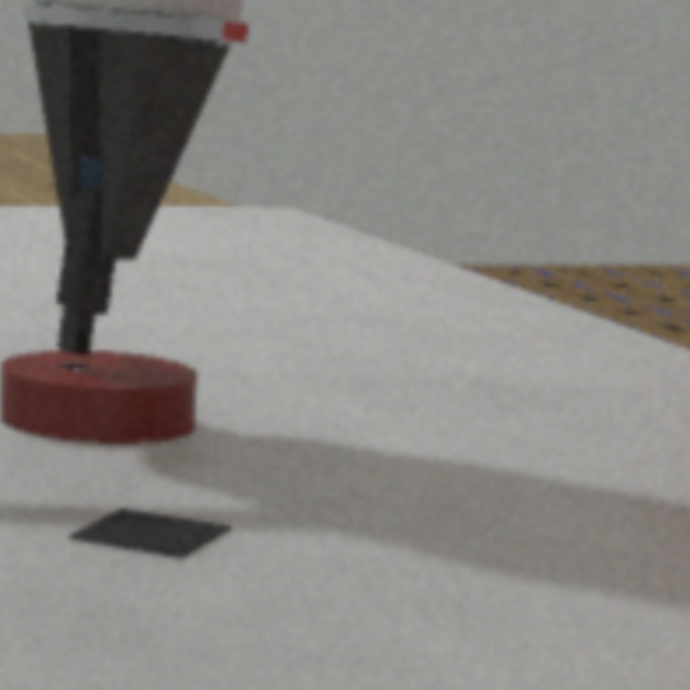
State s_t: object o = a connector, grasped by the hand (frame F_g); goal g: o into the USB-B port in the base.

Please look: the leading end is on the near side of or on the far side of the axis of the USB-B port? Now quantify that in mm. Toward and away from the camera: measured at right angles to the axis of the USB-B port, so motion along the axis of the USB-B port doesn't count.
Hard to tell from this view: somewhere between 10.0 mm to the near side and 11.0 mm to the far side. I'd look again from closer, or from another side.
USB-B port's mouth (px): [74, 366]
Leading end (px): [75, 351]
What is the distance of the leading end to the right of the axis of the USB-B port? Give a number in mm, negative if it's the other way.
0.0
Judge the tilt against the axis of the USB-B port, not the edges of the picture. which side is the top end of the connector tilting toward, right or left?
right
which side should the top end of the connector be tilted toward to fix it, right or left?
left
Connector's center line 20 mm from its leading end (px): [85, 281]
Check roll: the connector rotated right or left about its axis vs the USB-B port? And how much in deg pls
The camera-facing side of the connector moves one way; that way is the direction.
Hard to tell from this view: somewhere between 42.0° left and 15.0° right. I'd look again from closer, or from another side.
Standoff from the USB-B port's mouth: 4.2 mm
